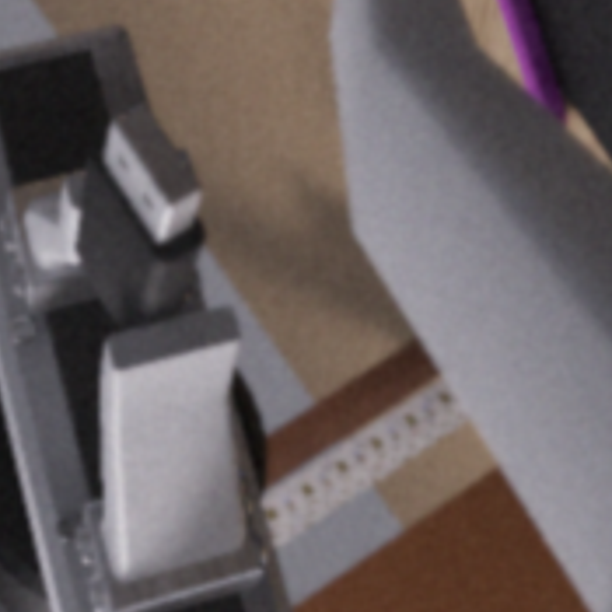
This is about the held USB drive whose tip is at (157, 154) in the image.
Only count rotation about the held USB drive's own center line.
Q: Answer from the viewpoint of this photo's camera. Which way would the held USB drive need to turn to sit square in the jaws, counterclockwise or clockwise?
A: clockwise
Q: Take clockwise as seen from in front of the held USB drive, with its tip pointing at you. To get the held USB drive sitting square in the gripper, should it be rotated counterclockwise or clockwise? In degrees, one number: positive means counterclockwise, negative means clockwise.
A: -17
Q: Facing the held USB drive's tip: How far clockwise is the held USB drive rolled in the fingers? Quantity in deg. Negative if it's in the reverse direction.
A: -17
